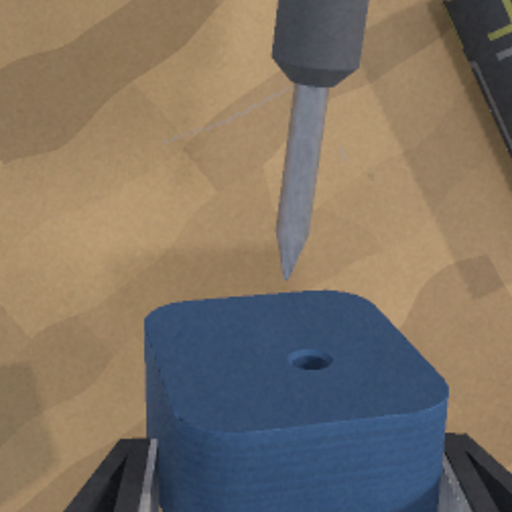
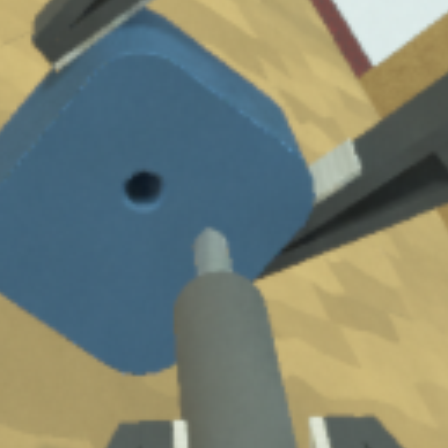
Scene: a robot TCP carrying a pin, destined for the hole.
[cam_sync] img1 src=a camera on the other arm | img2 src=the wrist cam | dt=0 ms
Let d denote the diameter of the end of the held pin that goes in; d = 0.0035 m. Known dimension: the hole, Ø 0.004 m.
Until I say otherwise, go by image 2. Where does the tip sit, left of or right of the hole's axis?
Right

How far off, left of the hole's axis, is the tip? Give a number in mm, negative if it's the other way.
-5.8

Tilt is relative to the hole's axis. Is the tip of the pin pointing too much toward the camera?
No

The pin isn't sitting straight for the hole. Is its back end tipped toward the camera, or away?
Toward

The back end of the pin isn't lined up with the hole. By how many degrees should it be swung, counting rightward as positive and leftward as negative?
+2°

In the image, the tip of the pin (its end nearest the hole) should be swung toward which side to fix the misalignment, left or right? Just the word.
left
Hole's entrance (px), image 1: (310, 359)
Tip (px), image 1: (286, 279)
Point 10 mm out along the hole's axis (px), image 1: (313, 276)
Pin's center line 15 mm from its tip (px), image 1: (305, 137)
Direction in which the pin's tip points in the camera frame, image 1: [-0.11, 0.94, 0.33]
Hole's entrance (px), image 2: (143, 191)
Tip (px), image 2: (208, 229)
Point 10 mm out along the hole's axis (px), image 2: (150, 228)
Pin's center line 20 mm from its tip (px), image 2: (218, 304)
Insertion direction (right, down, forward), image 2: [-0.09, -0.34, 0.94]
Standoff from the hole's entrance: 11.6 mm
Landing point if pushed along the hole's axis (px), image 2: (196, 186)
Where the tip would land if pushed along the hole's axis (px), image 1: (283, 379)

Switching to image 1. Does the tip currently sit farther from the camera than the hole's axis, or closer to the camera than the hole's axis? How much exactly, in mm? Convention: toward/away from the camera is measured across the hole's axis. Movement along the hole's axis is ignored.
5.1 mm closer
